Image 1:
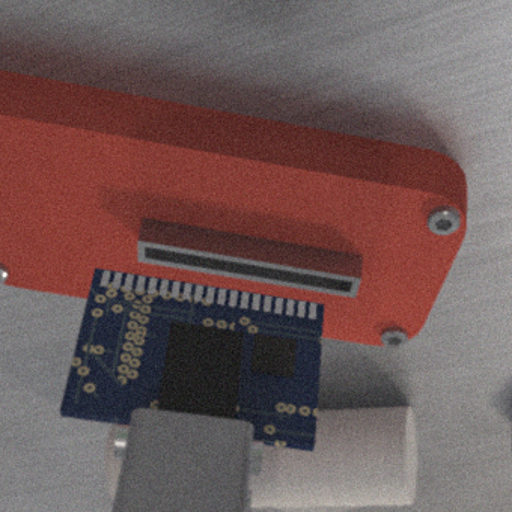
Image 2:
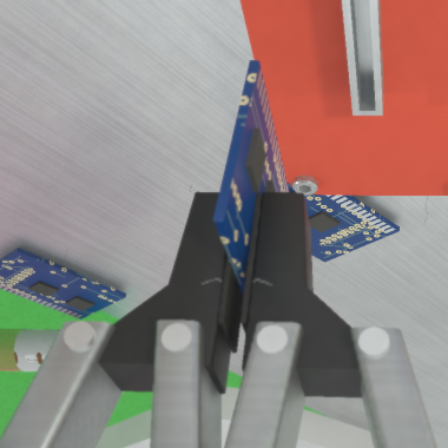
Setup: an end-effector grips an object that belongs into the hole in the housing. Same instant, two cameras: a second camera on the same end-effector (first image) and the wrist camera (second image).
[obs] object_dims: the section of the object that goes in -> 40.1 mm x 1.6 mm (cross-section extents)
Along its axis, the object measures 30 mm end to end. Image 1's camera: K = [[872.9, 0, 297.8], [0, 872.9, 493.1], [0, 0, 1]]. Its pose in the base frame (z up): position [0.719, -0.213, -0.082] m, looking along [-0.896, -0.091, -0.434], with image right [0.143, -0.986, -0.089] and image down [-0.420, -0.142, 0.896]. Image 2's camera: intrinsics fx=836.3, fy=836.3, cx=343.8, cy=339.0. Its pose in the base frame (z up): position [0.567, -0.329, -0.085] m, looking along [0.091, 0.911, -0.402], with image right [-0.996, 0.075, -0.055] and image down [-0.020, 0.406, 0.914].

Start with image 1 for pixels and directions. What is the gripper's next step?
Swing the object's back end 4 degrees away from the camera, pivoting on its leading end. Move the object 6.5 mm right and 15.4 mm away from the camera. Then push it straight in.
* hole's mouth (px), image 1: (249, 270)
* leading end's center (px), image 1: (211, 288)
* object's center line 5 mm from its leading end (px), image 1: (207, 310)
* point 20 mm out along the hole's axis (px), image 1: (237, 352)
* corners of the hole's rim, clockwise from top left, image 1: (144, 246), (353, 282), (349, 292), (144, 258)
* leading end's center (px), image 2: (273, 138)
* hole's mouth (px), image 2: (362, 35)
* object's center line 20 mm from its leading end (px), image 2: (254, 233)
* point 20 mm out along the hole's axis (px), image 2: (356, 124)
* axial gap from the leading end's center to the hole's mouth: 18.3 mm
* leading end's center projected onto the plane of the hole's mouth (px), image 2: (282, 60)
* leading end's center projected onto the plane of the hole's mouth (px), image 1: (224, 209)
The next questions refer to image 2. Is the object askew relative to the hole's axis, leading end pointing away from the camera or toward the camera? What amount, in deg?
0 degrees
